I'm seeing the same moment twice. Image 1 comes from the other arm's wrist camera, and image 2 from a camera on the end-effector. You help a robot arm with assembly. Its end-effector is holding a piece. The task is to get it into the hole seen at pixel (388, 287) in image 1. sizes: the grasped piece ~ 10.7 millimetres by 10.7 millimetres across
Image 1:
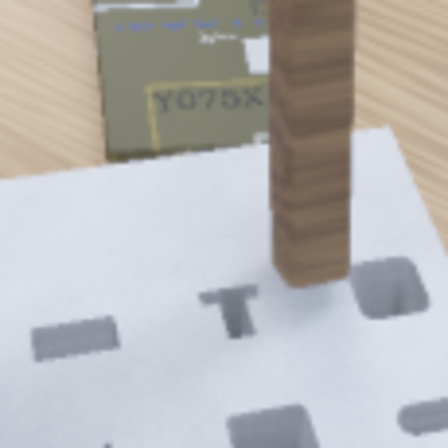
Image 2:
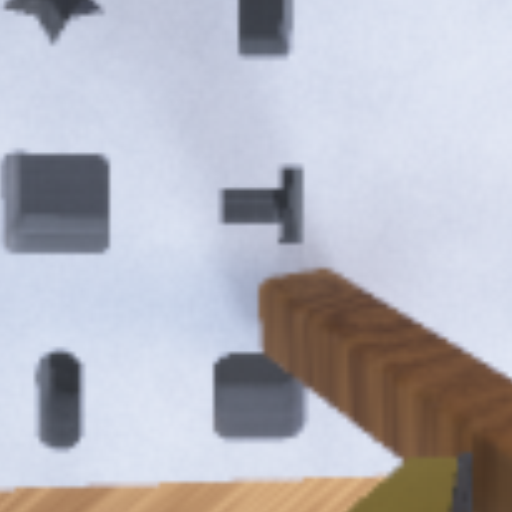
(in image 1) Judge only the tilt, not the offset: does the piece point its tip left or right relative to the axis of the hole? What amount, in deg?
Right, 8.1°

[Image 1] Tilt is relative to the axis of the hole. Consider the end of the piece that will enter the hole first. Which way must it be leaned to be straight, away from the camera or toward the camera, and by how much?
Away from the camera, 18.1°

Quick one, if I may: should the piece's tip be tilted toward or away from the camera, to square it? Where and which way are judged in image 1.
Away

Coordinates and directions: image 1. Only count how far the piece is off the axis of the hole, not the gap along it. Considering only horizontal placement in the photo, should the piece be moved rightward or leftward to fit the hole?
It should be moved rightward.

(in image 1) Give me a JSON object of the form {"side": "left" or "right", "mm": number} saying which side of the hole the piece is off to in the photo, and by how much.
{"side": "left", "mm": 13.1}

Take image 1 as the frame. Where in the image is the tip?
(309, 269)

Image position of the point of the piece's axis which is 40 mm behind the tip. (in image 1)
(311, 37)

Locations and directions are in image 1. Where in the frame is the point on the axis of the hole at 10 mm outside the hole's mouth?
(397, 248)

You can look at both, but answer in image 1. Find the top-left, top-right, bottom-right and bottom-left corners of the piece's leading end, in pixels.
(270, 259), (326, 248), (349, 278), (291, 290)

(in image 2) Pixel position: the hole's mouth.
(259, 396)

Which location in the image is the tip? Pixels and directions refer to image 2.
(297, 311)

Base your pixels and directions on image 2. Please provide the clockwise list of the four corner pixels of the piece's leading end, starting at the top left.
(259, 281), (331, 268), (334, 340), (263, 354)

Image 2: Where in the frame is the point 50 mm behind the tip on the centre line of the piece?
(496, 447)

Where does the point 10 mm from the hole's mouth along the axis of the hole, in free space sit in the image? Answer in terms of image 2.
(263, 424)

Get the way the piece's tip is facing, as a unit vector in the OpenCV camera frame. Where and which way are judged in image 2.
[-0.55, -0.24, 0.80]

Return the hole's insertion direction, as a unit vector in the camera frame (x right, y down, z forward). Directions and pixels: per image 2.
[-0.24, -0.25, 0.94]

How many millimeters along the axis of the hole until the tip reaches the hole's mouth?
2.2 mm

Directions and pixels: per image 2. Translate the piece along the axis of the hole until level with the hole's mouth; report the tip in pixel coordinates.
(296, 306)

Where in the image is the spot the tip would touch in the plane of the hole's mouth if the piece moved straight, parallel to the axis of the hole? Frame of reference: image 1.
(308, 277)
